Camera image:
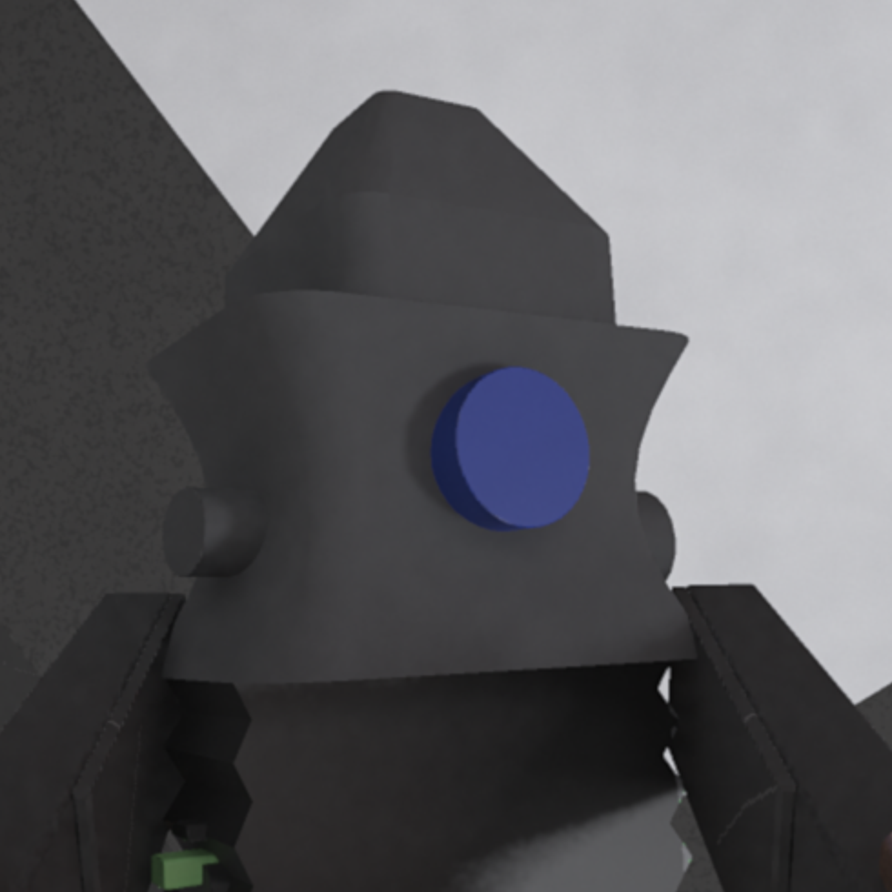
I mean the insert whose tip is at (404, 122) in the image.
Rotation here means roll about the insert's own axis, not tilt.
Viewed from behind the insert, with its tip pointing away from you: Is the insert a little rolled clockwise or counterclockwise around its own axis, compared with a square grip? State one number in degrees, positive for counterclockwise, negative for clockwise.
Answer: -31

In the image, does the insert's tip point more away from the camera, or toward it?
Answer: Away
